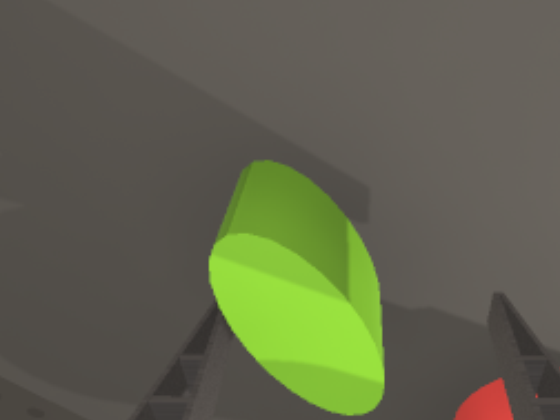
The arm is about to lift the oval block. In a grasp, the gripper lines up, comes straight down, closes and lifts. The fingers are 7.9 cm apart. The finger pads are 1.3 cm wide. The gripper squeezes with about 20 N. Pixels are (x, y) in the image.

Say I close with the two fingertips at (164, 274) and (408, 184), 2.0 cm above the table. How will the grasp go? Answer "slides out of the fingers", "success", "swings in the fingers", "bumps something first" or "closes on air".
success
